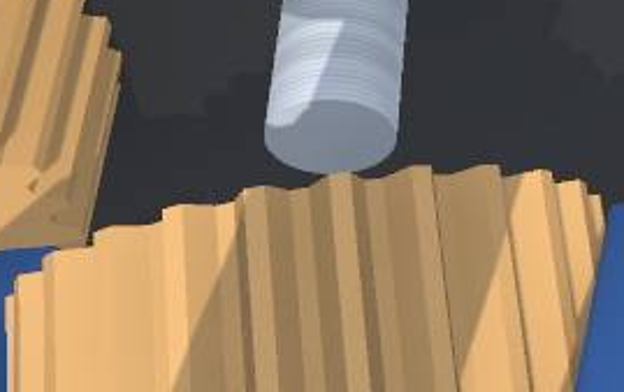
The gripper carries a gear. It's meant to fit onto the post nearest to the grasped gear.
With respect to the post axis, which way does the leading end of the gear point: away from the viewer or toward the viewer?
Toward
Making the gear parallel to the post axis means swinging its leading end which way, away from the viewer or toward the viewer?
Away
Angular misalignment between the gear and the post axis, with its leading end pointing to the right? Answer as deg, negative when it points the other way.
-11
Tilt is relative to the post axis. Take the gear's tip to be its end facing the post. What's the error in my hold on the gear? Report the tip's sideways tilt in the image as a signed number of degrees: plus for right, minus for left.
-11°
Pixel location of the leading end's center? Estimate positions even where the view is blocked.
[318, 258]
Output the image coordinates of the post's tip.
[330, 137]
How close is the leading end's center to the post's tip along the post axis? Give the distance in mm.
9.1 mm
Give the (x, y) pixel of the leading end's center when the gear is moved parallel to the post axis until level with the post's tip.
[331, 139]
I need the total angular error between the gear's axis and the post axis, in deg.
19°
